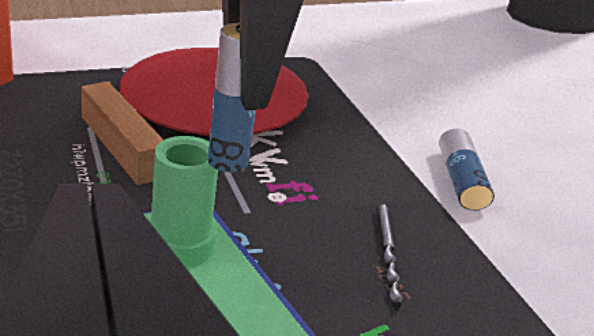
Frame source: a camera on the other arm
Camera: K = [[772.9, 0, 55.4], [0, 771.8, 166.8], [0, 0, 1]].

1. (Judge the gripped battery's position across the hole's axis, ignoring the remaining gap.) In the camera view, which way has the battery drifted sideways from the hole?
To the right

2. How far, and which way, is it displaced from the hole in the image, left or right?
15 mm right

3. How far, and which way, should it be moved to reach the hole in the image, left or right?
15 mm left

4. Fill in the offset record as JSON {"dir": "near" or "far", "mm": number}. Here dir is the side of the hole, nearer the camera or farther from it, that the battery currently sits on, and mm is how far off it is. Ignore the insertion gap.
{"dir": "near", "mm": 6}

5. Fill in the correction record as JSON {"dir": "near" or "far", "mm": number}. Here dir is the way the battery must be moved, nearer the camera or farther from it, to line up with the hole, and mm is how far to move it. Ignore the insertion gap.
{"dir": "far", "mm": 6}
